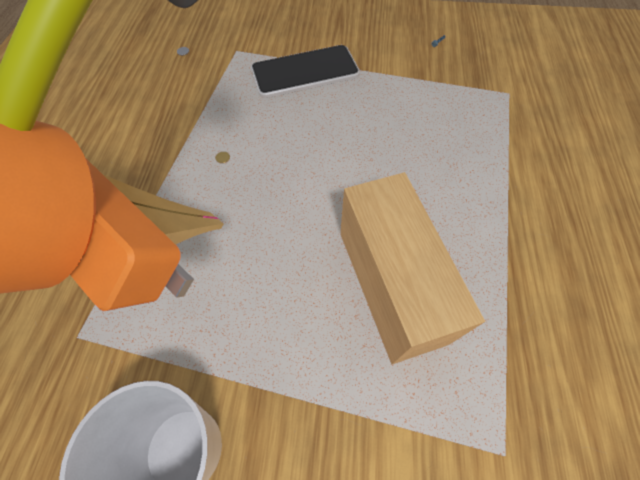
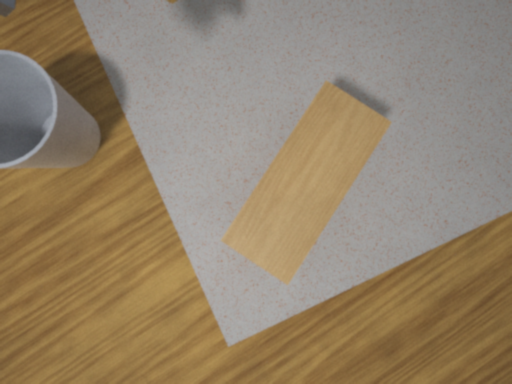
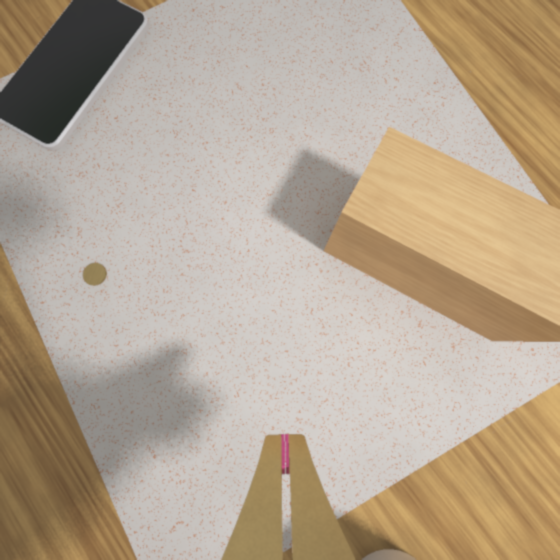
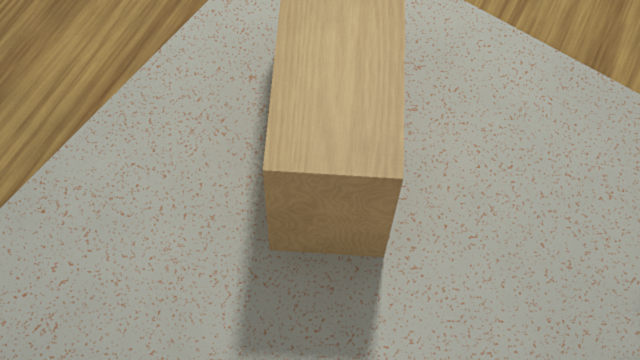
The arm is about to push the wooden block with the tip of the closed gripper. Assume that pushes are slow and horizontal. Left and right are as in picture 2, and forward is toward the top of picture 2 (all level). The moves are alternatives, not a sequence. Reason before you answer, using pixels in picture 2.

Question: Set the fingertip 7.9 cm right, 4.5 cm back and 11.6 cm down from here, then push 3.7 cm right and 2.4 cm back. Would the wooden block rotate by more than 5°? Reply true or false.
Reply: Center of mass: (298, 185)
Path: (281, 117) to (317, 140)
Looking along the push, its line passes 5.4 cm left of the center of mass.
Pushing on the left turns it clockwise.
Answer: true

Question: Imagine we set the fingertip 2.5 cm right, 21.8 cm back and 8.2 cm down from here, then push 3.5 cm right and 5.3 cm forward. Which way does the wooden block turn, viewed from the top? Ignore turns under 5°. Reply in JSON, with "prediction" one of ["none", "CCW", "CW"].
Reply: Center of mass: (298, 185)
Path: (225, 299) to (264, 238)
The line of the push goes through the center of mass.
That leaves almost no lever to turn it.
Answer: {"prediction": "none"}
